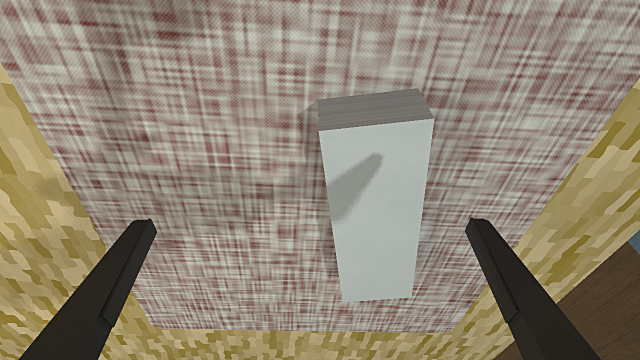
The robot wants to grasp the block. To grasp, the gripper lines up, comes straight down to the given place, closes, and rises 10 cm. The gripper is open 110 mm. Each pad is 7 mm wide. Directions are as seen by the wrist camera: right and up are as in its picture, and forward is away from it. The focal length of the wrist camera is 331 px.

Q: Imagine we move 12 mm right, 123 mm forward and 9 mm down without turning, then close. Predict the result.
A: A finger hits the block on the way in.

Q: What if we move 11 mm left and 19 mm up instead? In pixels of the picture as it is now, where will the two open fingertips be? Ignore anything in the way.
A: (124, 171) and (437, 171)

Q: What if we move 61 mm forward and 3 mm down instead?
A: (211, 215) and (417, 214)

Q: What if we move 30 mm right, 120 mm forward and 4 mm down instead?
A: (280, 208) and (434, 207)

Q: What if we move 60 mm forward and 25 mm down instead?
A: (211, 255) and (417, 254)

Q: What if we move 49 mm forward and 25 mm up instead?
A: (204, 161) and (423, 161)

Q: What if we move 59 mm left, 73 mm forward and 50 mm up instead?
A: (115, 119) and (308, 120)

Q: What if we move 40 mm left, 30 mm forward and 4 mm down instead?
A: (97, 225) and (347, 224)

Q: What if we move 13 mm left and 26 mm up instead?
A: (116, 148) and (429, 149)
